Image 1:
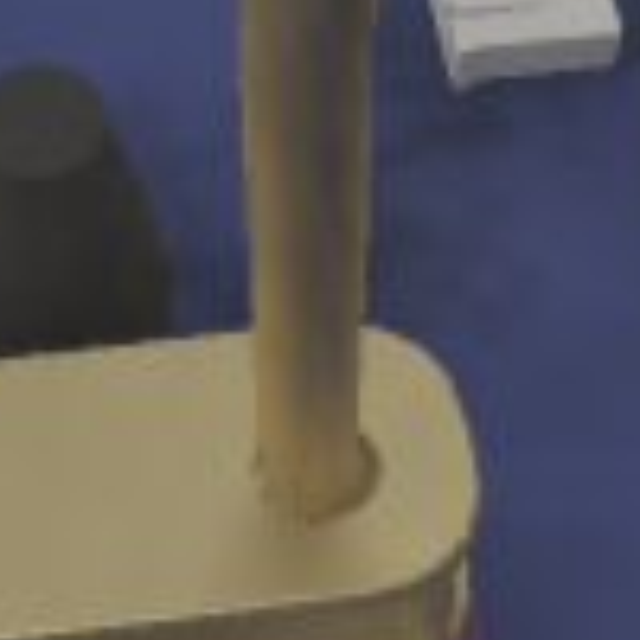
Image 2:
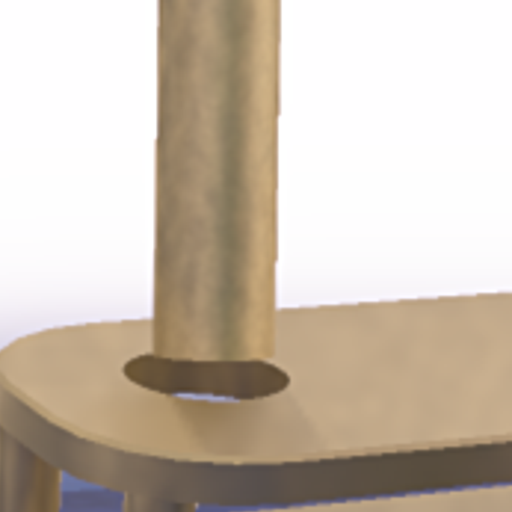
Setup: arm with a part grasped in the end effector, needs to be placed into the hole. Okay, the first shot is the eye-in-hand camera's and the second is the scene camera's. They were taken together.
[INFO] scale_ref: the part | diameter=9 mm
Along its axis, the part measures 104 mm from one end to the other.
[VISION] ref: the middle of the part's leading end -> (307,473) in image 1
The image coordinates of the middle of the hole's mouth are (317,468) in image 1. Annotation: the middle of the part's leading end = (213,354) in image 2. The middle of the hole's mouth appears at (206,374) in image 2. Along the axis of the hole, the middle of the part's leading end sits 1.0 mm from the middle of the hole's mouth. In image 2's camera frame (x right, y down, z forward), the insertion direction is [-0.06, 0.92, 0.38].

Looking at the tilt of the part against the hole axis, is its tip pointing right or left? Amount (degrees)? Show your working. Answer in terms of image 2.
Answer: Tip at (213,354)
20 mm back along its center line: (218,74)
If it were straight, that would be at (234,81)
The difference has a component of 16.7 px left
At about 14.13 px/mm, that's 16.7 / 14.13 = 1.2 mm
Its back end leans asin(1.2 / 20) = 3° that way, so its tip points right
Answer: Right, 3 degrees
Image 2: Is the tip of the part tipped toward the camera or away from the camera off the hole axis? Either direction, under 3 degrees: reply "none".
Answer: Toward
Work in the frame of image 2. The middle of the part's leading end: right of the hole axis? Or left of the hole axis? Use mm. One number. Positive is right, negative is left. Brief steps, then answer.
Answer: Tip at (213,354), hole at (206,374)
Gap along the axis ≈ 1.0 mm
Pushed straight in, it lands at (212,368)
Its miss has a component of 5.8 px right
Scale that way ≈ 13.83 px/mm
Offset = 5.8 / 13.83 = 0.4 mm
Answer: 0.4
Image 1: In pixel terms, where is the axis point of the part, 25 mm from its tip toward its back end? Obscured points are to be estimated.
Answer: (307,344)
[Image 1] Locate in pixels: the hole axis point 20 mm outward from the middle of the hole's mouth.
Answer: (319,329)
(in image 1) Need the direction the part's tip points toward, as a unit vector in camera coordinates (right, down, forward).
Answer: [0.00, 0.54, 0.84]
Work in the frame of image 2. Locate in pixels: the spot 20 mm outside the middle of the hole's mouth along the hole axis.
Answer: (226,101)
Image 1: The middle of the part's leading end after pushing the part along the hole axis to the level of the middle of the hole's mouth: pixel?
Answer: (307,480)
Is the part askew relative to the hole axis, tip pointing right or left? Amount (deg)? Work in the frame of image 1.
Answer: 0 degrees
